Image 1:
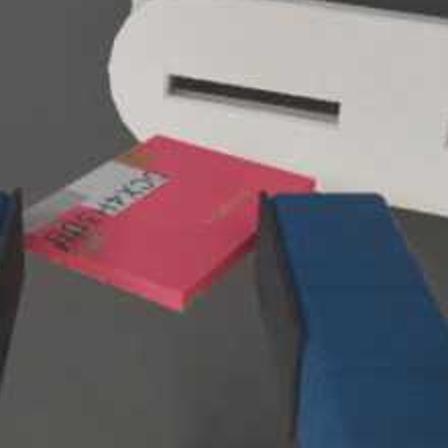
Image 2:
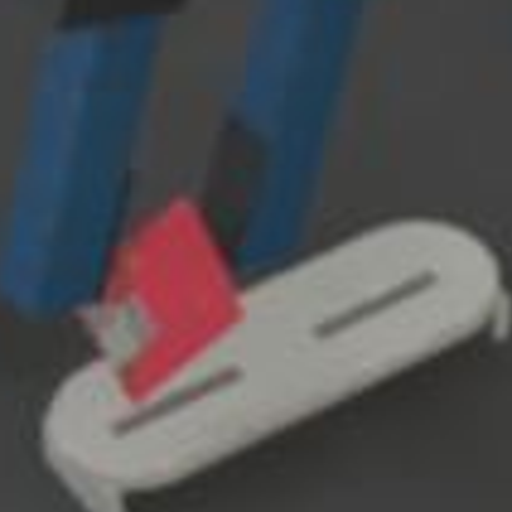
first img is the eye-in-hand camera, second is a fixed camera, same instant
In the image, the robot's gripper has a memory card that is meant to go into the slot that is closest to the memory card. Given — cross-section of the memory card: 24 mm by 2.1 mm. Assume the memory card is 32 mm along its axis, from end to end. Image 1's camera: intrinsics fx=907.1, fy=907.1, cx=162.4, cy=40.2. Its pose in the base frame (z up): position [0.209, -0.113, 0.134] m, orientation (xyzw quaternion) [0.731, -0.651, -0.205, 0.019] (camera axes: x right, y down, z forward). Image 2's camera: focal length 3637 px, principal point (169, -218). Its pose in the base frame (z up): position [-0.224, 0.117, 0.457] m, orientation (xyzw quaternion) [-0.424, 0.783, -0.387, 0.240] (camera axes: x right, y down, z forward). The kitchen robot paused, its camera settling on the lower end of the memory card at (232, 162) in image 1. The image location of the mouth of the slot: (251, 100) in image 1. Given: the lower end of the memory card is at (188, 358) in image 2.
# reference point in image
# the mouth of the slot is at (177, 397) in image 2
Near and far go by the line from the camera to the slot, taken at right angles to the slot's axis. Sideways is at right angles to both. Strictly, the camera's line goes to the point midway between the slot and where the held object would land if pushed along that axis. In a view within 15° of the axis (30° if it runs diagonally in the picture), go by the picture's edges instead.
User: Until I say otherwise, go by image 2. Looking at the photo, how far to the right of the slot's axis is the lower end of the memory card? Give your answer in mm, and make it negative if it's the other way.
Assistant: 2.3
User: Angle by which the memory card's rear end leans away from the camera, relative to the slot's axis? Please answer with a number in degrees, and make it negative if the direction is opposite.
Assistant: -9
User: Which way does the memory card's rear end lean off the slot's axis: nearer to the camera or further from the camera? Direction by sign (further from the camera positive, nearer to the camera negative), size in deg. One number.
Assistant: -9
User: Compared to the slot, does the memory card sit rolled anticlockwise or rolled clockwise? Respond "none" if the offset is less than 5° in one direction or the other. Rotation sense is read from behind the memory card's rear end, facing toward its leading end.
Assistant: none
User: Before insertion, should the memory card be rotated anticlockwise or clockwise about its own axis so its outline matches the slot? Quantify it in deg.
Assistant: 3° clockwise
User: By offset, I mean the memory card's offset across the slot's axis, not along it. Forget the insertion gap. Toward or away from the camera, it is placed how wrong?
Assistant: Too much toward the camera
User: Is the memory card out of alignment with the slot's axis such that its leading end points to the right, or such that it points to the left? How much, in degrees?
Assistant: 15° right
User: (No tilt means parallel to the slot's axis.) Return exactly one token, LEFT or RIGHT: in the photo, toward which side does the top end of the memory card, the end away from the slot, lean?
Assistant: LEFT
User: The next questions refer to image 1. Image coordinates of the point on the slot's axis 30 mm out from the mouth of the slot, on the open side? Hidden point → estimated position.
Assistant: (202, 192)
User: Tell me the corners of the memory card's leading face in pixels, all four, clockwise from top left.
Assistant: (158, 133), (316, 178), (315, 193), (157, 147)
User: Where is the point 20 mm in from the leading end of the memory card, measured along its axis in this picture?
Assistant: (149, 221)
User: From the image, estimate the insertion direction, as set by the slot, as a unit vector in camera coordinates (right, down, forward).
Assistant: [0.27, -0.29, 0.92]
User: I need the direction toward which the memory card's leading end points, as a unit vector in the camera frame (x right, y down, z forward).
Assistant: [0.55, -0.24, 0.80]
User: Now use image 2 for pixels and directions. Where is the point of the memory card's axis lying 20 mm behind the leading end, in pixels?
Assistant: (152, 289)
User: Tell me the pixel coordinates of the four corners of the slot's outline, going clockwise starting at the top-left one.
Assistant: (107, 422), (234, 361), (245, 373), (118, 434)
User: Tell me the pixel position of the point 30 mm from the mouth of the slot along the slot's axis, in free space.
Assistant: (168, 267)
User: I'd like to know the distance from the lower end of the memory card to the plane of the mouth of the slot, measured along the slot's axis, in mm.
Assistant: 12.4
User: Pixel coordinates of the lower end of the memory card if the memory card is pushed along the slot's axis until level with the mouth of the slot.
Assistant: (191, 411)
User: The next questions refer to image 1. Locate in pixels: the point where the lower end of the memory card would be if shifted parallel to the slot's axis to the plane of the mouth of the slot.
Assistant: (250, 126)
